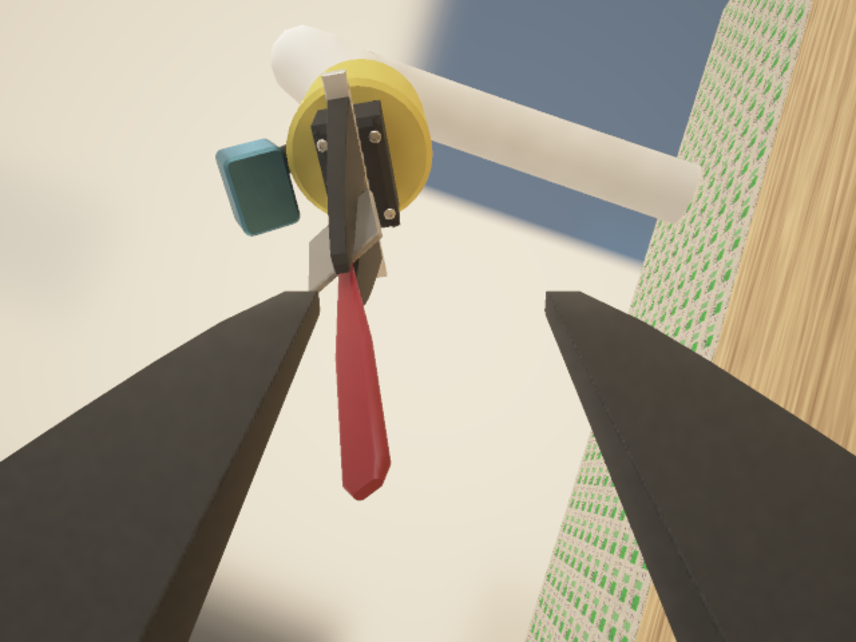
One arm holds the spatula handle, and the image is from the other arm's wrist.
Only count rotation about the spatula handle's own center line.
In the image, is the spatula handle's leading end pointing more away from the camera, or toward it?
toward

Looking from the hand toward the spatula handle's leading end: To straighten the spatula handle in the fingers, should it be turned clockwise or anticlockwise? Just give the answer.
anticlockwise
